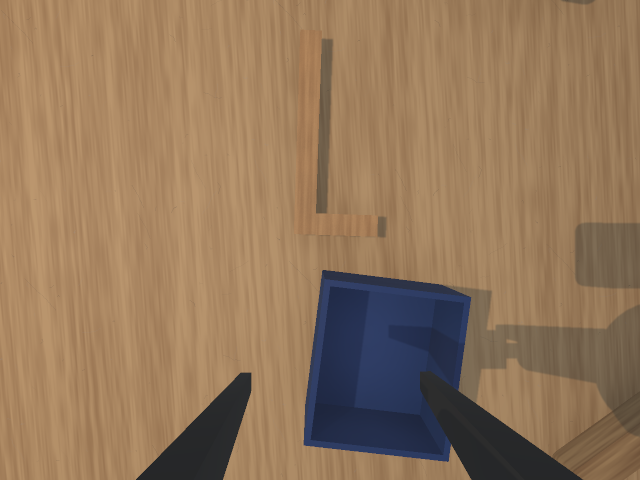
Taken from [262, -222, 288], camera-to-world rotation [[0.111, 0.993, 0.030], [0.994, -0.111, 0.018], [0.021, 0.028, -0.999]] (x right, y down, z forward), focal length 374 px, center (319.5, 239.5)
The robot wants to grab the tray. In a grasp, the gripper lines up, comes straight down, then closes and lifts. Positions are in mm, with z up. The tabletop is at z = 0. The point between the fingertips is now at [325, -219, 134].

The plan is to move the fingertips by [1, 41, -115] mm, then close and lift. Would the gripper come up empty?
Yes

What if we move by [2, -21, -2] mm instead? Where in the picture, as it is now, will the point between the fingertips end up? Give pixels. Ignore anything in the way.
[285, 389]

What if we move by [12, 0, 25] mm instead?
[344, 443]
